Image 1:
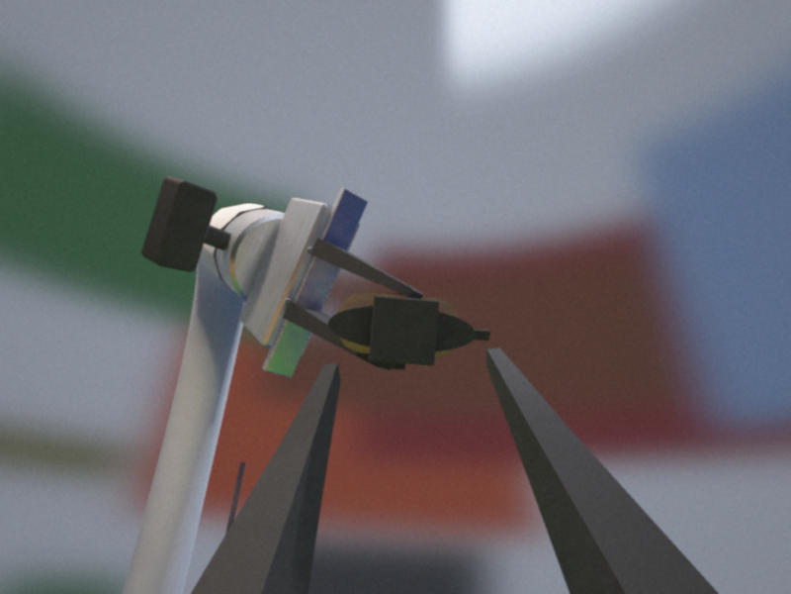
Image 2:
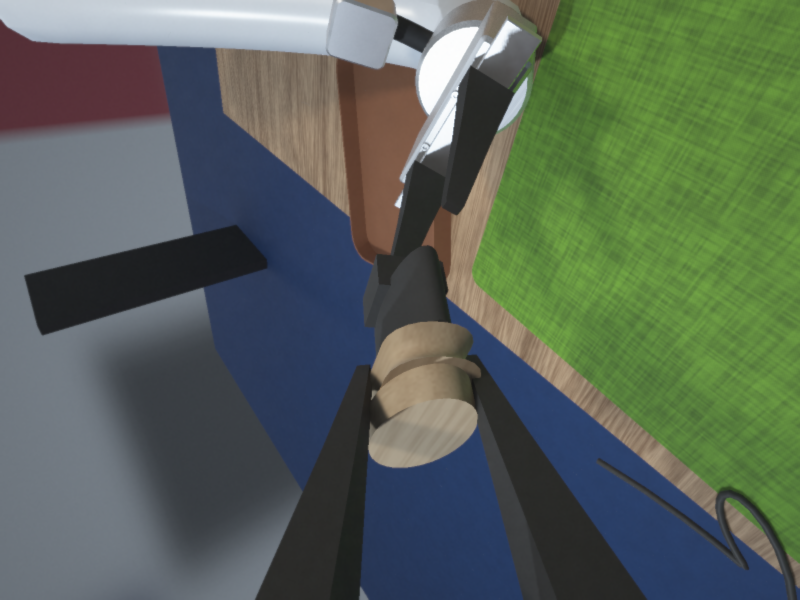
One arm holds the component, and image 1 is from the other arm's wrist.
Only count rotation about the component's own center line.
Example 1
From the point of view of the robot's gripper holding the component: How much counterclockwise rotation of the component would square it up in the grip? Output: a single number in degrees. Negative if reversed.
19
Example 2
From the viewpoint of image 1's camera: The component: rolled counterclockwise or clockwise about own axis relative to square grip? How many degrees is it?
counterclockwise, 19°
